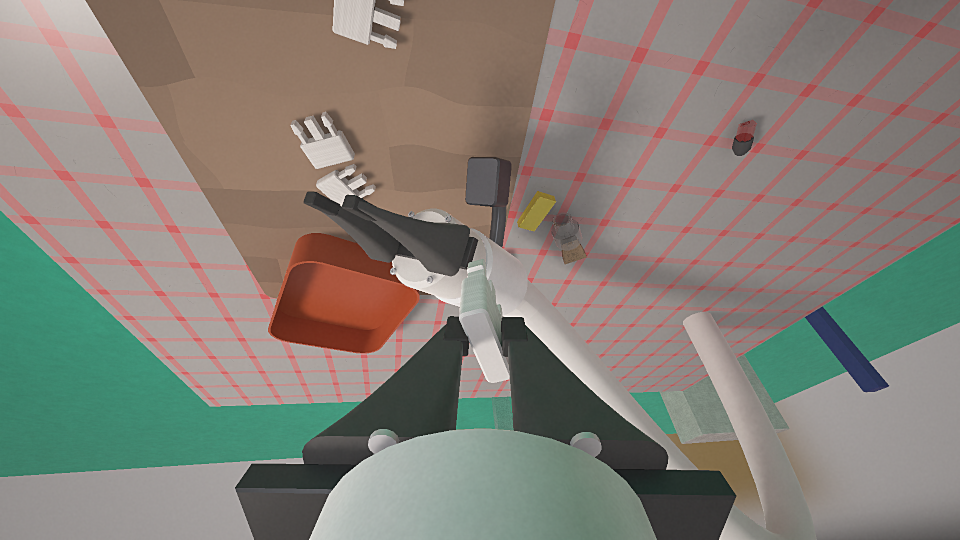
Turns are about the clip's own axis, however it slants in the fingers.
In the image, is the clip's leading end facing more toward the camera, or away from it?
Away
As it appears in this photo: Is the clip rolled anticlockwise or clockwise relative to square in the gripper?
Anticlockwise
